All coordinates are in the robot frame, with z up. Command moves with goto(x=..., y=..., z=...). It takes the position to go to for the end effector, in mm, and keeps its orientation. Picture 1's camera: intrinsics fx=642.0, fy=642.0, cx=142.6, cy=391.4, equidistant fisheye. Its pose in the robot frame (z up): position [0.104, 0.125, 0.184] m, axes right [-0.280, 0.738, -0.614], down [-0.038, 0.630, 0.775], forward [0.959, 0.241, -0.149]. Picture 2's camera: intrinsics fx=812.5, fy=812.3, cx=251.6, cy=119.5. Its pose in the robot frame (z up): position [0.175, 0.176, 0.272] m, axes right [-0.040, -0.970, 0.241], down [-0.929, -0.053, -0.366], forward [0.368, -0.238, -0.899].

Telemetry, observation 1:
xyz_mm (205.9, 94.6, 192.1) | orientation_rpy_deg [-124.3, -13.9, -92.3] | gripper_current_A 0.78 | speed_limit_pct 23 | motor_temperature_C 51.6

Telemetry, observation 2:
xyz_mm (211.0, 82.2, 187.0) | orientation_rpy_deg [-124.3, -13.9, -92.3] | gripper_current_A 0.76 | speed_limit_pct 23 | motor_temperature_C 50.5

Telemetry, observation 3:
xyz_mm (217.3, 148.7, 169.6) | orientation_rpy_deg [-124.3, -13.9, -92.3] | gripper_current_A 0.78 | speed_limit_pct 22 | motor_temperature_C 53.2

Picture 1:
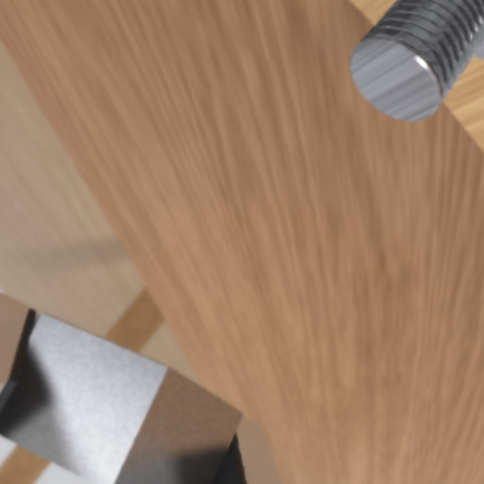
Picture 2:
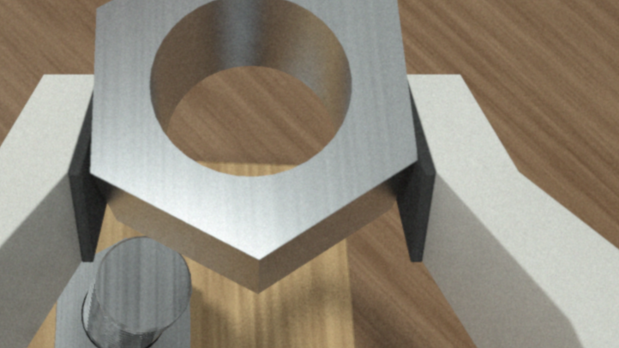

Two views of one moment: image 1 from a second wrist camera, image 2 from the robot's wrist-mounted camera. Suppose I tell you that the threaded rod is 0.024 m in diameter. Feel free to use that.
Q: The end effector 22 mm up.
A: goto(x=217.3, y=148.7, z=191.6)
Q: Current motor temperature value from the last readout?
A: 53.2 C
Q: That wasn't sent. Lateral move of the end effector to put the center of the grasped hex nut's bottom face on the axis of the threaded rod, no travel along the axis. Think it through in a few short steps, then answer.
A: Now at (217.3, 148.7, 169.6)
Move by (-4.3, 4.9, 0.0)
x: 217.3 - 4.3 = 213.0
y: 148.7 + 4.9 = 153.6
z: 169.6 + 0.0 = 169.6
Answer: goto(x=213.0, y=153.6, z=169.6)
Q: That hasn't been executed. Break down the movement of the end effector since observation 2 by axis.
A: (6.3, 66.5, -17.4)
